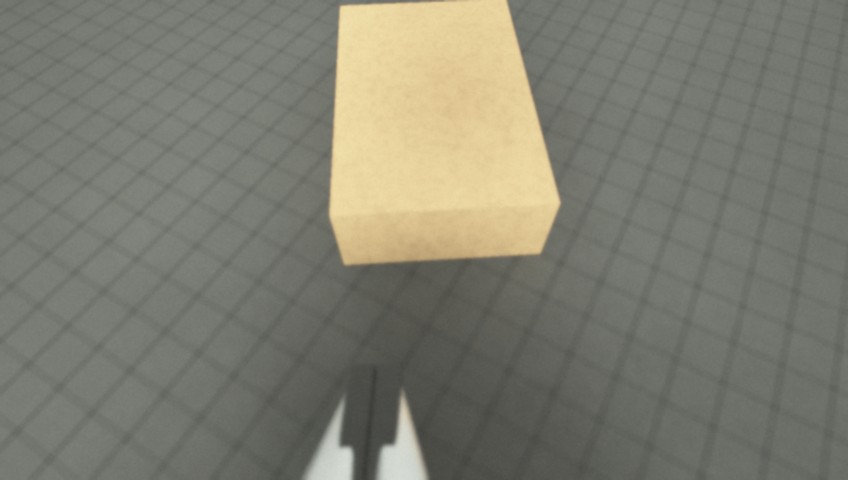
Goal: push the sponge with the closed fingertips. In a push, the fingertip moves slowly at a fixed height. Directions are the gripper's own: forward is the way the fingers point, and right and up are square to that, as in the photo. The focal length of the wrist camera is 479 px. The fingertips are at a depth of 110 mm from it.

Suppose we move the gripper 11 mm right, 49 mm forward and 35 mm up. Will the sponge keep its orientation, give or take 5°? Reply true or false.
true

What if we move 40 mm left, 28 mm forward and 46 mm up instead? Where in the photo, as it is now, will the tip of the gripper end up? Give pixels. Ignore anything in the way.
(212, 170)

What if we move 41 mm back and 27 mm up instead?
(345, 439)

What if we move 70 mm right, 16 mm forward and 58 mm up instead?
(693, 116)
